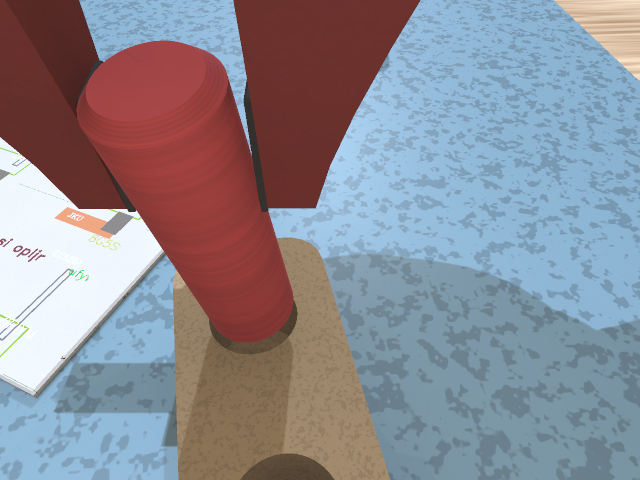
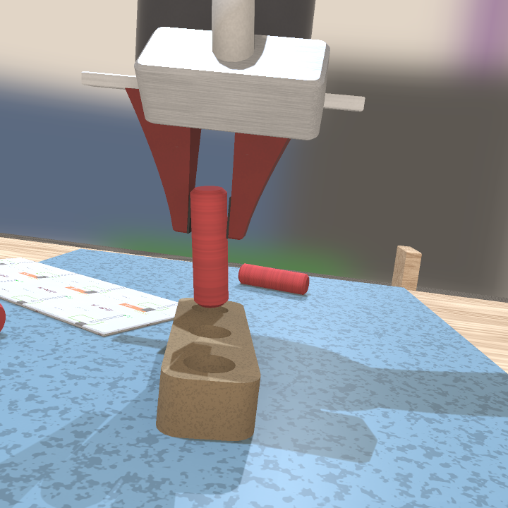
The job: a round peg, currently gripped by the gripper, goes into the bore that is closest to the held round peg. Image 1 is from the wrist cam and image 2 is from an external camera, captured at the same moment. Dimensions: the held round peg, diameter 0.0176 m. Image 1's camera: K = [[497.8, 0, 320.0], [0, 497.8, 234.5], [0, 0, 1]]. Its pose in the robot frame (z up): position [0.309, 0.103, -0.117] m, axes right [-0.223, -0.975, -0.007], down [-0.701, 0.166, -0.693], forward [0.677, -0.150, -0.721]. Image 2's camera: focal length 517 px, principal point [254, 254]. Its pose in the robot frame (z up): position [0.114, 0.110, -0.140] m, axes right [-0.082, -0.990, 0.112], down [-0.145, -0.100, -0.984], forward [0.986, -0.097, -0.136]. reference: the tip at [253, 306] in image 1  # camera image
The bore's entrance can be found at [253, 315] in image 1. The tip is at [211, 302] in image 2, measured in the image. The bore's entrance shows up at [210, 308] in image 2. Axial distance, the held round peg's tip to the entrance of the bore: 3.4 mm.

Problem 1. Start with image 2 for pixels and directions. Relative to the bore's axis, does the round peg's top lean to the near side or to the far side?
Near side
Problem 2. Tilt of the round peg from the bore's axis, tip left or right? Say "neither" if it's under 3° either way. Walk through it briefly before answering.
Tip at [211, 302]
50 mm back along its center line: [208, 206]
If it were straight, that would be at [221, 204]
The difference has a component of 12.1 px left
At about 2.05 px/mm, that's 12.1 / 2.05 = 5.9 mm
Its top leans asin(5.9 / 50) = 7° that way, so its tip points right
So: Right
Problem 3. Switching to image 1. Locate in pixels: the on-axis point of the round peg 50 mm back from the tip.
[172, 134]
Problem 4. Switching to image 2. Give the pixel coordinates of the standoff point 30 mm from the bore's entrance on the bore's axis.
[216, 251]
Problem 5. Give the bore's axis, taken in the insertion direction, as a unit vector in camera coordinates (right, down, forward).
[-0.11, 0.98, 0.14]
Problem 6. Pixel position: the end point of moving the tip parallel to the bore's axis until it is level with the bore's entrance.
[210, 309]
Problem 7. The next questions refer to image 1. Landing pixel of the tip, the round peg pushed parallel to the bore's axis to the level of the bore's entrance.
[254, 315]
